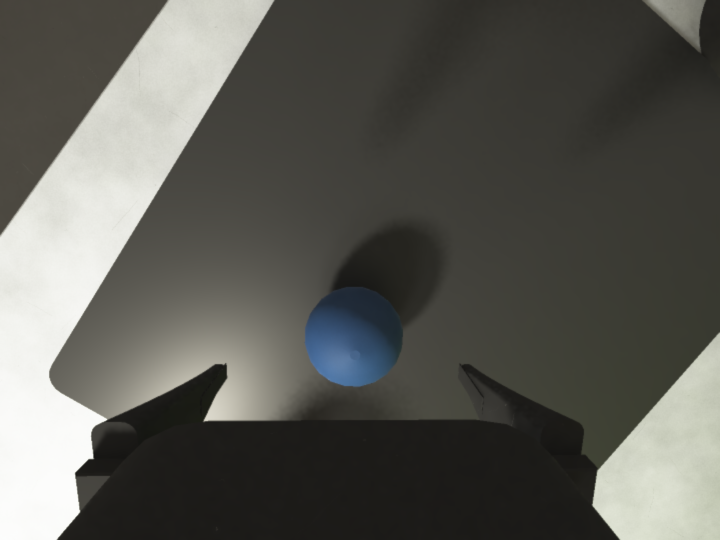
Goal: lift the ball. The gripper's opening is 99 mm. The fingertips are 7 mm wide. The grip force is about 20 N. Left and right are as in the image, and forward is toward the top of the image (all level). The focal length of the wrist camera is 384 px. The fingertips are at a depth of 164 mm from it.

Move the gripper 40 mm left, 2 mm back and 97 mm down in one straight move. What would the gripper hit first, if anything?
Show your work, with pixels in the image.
Path of the gripper's tip: (344, 370) to (285, 310)
Height above the table: 109 mm to 11 mm
After 62 mm, a finger hits the ball at (390, 334).
Answer: The ball

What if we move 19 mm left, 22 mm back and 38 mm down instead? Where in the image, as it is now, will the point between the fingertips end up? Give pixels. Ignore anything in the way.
(309, 377)

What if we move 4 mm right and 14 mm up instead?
(354, 386)

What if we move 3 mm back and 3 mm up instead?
(344, 381)

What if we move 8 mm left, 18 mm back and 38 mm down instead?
(329, 371)

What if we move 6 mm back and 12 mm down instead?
(344, 372)

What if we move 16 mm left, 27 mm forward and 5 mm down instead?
(306, 307)

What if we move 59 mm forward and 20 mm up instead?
(342, 237)
